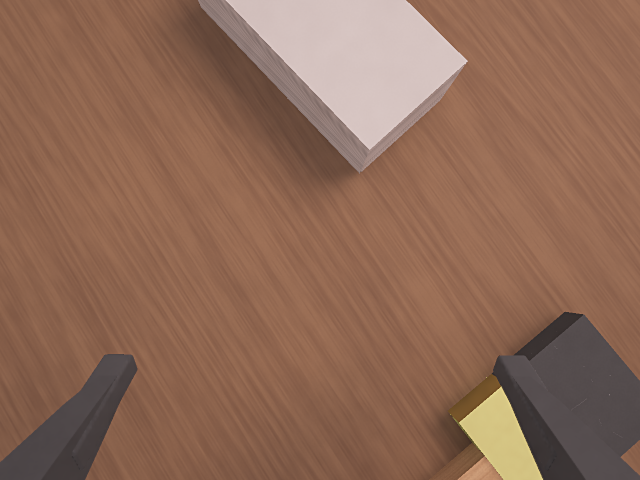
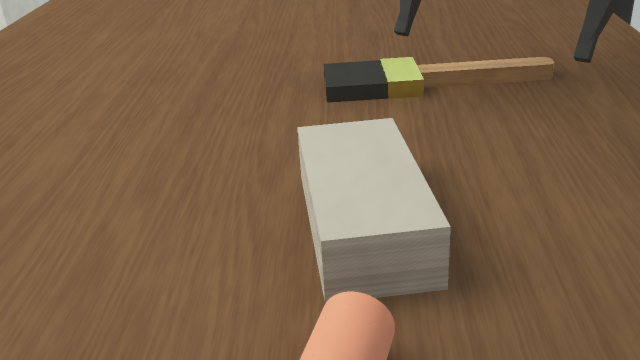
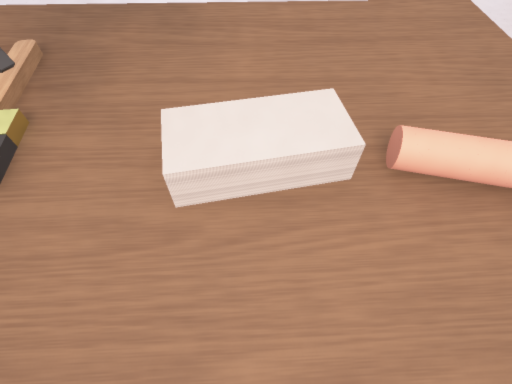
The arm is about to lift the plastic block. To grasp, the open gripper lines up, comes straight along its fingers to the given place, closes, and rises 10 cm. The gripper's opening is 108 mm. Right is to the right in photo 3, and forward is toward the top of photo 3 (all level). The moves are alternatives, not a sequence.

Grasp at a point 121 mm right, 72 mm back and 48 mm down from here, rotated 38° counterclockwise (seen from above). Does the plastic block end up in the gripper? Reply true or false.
true

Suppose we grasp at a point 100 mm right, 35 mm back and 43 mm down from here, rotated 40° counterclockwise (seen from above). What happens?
A finger hits the plastic block on the way in.

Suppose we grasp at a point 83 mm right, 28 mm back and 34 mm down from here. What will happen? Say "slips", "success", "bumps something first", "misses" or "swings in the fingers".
slips

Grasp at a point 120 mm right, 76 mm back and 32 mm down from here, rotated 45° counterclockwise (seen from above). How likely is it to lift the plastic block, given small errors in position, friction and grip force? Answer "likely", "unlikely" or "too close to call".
likely

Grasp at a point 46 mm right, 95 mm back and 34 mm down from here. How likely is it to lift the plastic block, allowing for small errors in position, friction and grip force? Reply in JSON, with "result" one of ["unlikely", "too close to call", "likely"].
{"result": "unlikely"}

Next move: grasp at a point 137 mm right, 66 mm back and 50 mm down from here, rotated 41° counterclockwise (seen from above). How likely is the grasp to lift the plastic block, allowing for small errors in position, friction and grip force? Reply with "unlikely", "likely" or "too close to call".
likely
